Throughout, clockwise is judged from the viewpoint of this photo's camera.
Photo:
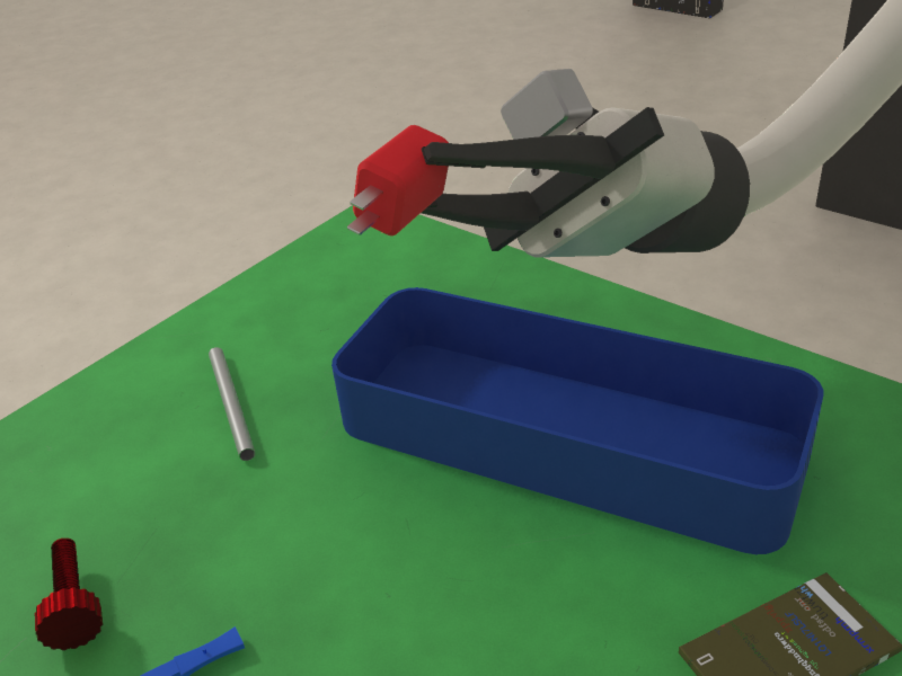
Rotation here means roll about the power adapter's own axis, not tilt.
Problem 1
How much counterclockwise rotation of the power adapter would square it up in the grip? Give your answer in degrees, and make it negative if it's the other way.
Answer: -32
